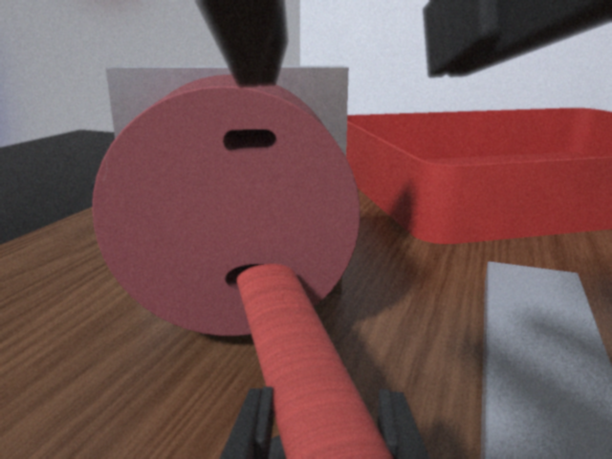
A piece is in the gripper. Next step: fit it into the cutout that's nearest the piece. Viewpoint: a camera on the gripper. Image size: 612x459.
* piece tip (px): [266, 277]
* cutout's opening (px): [255, 278]
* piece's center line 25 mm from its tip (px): [282, 318]

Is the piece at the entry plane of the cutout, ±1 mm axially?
no
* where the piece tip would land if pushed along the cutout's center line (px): [266, 270]

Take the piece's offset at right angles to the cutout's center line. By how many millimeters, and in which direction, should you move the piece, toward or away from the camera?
2.7 mm away from the camera

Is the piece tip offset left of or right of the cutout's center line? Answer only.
right

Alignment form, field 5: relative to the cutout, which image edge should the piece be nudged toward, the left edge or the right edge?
Left edge

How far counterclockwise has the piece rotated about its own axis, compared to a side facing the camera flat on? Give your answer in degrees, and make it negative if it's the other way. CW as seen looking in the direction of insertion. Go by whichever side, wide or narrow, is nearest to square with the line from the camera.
-18

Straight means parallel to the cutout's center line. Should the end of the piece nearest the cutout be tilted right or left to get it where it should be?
right

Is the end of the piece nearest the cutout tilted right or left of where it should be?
left
